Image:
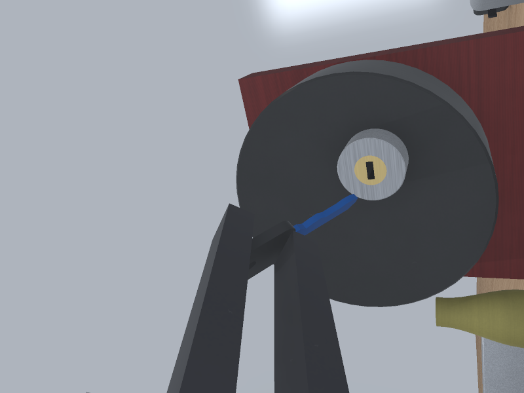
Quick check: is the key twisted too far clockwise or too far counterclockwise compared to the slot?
clockwise

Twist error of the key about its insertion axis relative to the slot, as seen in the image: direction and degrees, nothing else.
clockwise 36°

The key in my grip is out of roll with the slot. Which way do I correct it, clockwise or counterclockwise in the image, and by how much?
Counterclockwise, by 36°.

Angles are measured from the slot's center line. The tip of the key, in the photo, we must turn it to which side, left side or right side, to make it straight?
left

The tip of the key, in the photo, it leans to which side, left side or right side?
right

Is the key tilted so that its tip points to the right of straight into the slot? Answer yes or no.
yes

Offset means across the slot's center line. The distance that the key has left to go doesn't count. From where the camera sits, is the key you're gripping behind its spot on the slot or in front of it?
In front

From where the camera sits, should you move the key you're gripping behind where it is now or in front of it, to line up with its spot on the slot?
Behind

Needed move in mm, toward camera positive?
-3.1 mm

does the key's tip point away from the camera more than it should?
no

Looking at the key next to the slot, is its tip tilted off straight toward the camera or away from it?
Its tip is tilted off toward the camera.

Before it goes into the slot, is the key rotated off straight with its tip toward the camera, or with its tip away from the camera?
It's rotated with its tip toward the camera.
